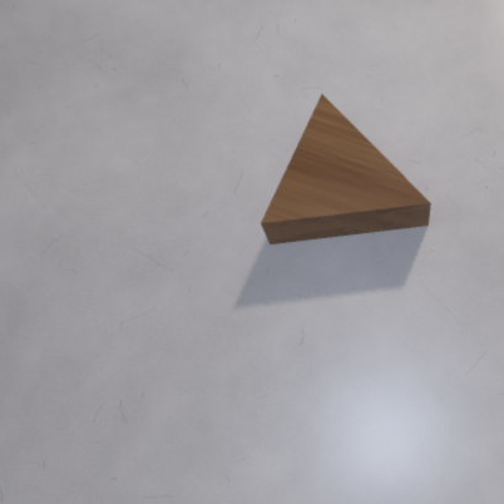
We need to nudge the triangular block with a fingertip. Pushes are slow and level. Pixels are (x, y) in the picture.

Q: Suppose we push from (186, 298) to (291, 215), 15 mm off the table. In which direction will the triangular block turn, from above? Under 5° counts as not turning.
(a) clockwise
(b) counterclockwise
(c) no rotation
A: c
